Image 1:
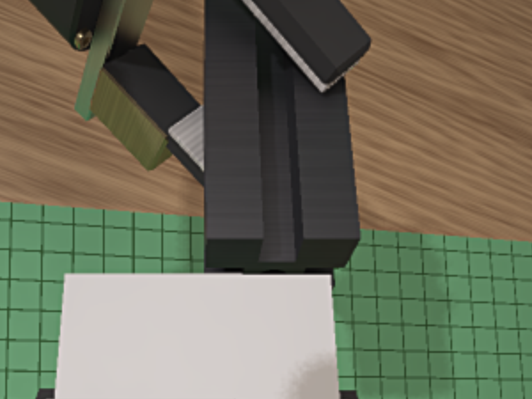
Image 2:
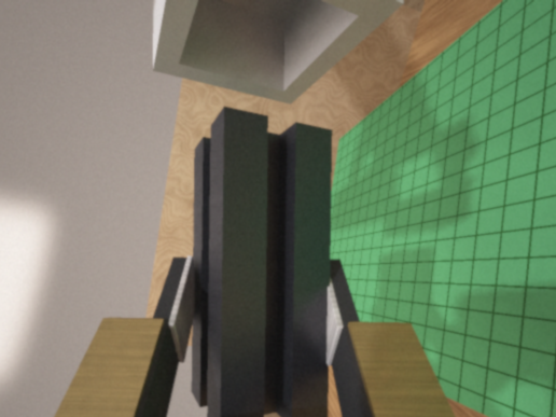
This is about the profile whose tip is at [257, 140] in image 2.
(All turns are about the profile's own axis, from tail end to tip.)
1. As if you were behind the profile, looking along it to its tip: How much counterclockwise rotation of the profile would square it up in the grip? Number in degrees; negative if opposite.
+24
